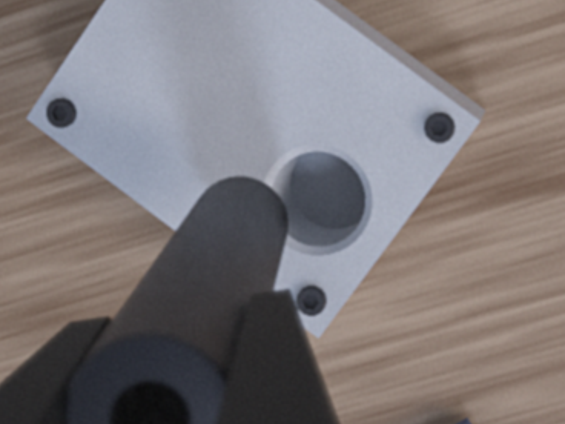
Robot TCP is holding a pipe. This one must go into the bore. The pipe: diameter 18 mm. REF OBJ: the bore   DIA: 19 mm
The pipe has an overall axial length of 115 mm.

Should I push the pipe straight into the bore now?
Not yet. Swing the pipe's rear end 8° left, pivoting on its tip. Move the pipe 11 mm right and 2 mm up in the image. Then guide it straight in.
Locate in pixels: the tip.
(240, 224)
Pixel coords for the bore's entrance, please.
(316, 200)
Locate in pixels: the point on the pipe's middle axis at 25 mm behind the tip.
(228, 250)
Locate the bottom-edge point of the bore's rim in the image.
(316, 248)
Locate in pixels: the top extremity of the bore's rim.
(316, 152)
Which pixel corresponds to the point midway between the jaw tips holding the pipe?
(187, 334)
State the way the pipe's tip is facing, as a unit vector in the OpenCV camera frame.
[0.02, -0.12, 0.99]
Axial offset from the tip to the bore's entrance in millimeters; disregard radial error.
Can't tell exactly when looking along the axis: about 0 to 25 mm. A look from the side would help.
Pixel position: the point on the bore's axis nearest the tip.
(301, 214)
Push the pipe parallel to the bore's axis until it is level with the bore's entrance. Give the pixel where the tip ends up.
(259, 209)
